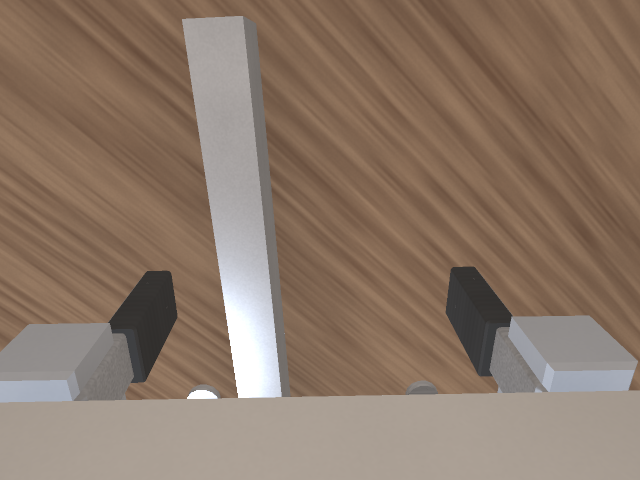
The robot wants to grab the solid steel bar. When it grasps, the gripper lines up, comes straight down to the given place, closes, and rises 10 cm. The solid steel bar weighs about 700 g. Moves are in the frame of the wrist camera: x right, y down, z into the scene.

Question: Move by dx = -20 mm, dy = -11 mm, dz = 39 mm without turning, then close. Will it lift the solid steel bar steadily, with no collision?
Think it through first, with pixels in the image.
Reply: Open fingertips: [153, 249] and [360, 246]
Their height above the table: 18 mm
Way in: clear.
The fingers overlap it by 14 mm from their tips.
Width at the pads: 15 mm
Once gripped, the pads press on it head-on.
Weight: about 700 g
Center of mass: [253, 282], 15 mm horizontally from the middle of where it's gripped
The pads can hold that.
Answer: Yes.

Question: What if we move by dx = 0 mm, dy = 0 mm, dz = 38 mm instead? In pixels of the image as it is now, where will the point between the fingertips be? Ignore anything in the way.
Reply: [314, 281]

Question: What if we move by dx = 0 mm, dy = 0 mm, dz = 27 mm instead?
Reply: [313, 283]

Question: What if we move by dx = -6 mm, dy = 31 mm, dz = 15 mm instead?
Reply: [291, 387]

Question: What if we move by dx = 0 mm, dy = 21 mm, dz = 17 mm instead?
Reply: [313, 354]
